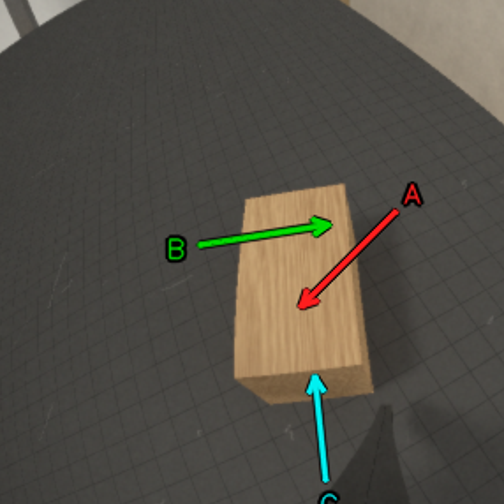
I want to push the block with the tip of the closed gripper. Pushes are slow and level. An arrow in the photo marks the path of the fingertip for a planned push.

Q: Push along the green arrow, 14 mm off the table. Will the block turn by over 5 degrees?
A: Yes.
